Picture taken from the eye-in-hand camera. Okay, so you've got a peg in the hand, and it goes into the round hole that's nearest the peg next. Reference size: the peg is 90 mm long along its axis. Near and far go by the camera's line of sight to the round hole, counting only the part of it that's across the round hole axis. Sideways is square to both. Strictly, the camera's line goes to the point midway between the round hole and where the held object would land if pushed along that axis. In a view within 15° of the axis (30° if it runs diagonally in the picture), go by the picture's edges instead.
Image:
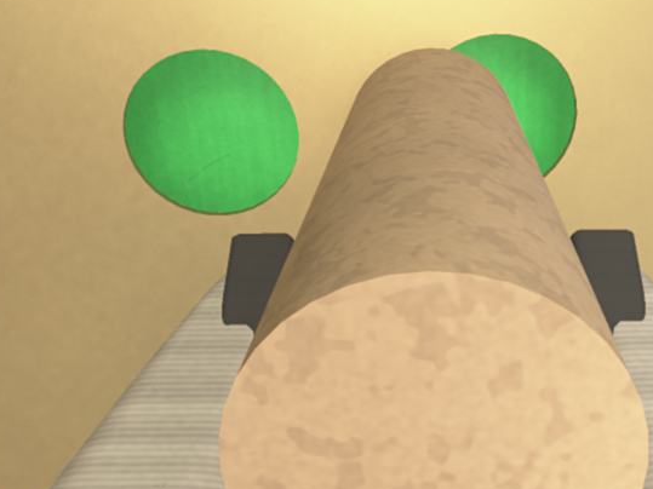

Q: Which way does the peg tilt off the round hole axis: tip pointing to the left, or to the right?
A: right

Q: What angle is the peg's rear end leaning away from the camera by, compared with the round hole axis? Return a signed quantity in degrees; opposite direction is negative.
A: -5

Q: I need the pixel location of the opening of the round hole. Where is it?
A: (494, 119)

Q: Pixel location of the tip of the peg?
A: (431, 132)

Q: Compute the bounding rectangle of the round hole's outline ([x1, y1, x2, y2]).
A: [410, 33, 576, 197]

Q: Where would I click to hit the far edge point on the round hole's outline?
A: (525, 189)

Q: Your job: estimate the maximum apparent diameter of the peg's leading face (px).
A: 166

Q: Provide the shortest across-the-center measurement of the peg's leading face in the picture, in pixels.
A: 162

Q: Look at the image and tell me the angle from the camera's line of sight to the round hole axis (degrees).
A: 19

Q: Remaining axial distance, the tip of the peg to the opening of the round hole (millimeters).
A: 3.2 mm

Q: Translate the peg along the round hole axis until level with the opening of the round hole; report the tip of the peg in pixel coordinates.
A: (430, 127)

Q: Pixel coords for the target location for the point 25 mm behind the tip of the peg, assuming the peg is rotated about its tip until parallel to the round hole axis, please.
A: (449, 184)

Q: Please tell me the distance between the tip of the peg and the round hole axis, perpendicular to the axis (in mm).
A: 11.4
